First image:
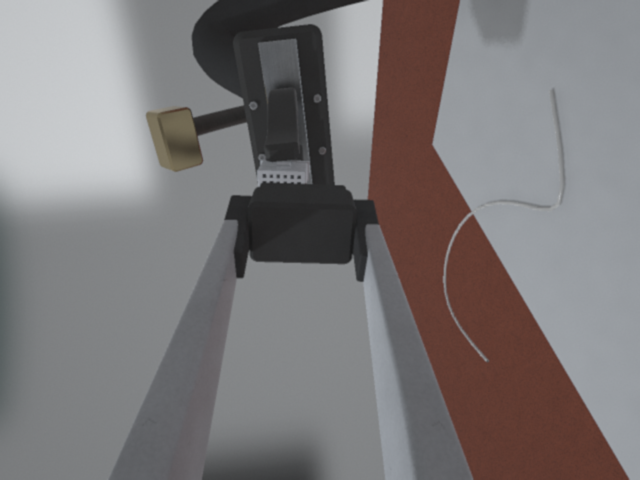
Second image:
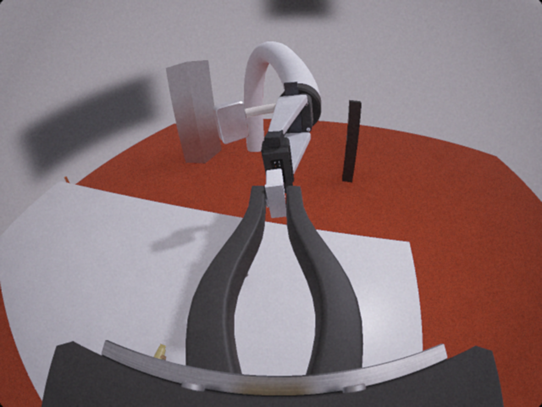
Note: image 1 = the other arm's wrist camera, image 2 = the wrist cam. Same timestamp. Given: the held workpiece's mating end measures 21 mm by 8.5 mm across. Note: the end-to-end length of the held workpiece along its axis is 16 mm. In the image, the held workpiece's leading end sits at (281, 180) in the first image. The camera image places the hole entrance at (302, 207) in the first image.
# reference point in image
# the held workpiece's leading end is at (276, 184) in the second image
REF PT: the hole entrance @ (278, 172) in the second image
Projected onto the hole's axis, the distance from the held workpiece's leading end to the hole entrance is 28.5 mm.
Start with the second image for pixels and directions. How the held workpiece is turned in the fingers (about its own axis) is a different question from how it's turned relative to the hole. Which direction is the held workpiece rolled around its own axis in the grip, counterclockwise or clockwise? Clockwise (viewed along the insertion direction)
Counterclockwise
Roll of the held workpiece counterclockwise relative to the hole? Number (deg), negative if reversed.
-1
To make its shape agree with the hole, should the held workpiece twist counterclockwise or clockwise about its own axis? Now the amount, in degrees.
Counterclockwise, 1 degree
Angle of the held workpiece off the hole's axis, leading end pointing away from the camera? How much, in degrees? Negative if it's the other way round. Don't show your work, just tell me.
-2
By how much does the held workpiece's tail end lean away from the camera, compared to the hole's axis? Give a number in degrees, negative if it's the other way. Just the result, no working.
2
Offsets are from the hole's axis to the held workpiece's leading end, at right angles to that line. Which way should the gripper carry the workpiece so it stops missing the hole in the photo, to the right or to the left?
It should carry it to the right.
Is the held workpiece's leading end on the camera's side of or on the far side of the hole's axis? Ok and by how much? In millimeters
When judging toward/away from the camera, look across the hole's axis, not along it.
Camera's side, 9 mm
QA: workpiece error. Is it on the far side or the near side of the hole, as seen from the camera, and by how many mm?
Near side, 9 mm
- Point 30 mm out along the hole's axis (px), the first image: (303, 180)
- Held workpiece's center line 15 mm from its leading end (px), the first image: (285, 170)
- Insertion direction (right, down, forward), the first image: [0.03, 0.46, -0.89]
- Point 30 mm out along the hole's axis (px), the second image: (278, 198)
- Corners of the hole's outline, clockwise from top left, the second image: (270, 160), (282, 158), (286, 183), (274, 184)
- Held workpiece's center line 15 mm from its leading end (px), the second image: (276, 201)
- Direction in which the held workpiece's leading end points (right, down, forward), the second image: [-0.01, -0.68, 0.74]
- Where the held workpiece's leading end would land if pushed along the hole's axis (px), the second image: (276, 161)
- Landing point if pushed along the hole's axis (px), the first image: (277, 205)
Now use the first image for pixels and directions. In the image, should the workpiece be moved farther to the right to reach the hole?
Yes
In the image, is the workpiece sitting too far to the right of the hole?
No
